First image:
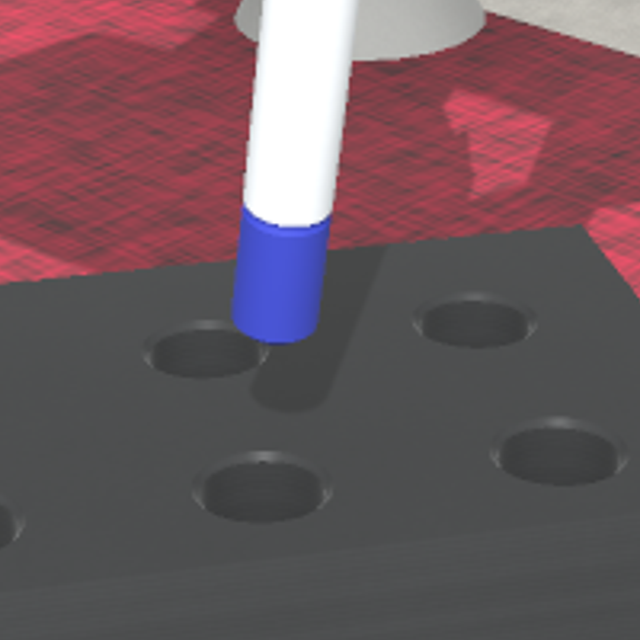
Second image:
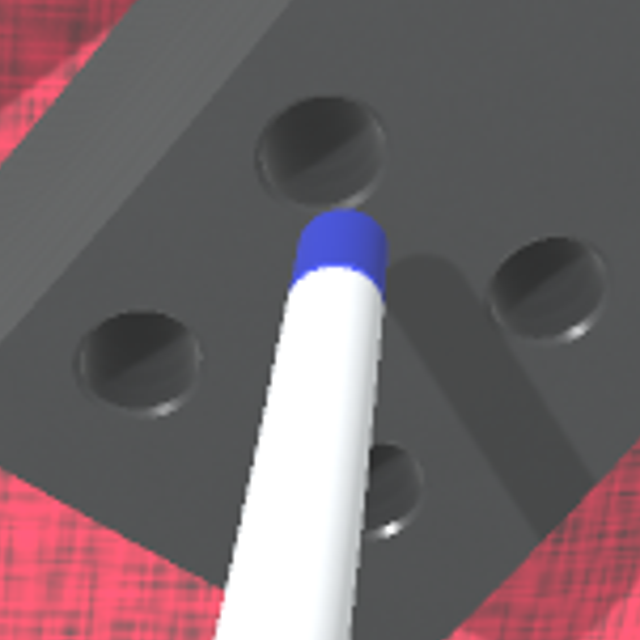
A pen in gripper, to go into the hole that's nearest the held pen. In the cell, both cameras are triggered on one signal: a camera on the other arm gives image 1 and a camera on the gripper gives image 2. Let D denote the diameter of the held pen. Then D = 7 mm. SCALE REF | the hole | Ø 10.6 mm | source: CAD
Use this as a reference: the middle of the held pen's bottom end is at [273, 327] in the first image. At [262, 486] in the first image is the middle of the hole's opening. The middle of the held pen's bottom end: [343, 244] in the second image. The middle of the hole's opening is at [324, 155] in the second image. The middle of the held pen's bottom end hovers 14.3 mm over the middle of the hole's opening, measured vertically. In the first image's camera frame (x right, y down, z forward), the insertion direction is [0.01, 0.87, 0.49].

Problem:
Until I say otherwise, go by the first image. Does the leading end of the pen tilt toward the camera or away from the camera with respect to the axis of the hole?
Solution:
Away

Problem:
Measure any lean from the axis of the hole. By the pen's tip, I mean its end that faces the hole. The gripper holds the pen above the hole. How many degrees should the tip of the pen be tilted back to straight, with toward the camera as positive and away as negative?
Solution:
+9°

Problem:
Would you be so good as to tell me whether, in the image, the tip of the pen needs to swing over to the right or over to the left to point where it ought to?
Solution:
It needs to swing 6° over to the right.

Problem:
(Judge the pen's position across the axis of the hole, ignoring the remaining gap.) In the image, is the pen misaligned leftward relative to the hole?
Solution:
No

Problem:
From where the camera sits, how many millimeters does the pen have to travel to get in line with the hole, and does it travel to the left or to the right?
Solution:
1 mm, to the left

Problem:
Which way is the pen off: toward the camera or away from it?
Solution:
Away from the camera, 1 mm.

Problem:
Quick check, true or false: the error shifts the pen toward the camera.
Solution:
False
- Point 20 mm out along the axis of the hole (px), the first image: [258, 269]
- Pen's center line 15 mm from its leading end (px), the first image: [291, 170]
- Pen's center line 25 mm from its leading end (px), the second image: [322, 388]
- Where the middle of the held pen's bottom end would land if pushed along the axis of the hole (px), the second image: [321, 170]
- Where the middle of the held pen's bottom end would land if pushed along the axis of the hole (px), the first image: [275, 479]

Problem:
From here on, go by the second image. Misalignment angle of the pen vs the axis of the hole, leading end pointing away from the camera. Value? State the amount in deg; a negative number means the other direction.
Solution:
6

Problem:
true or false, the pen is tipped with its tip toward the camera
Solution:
false
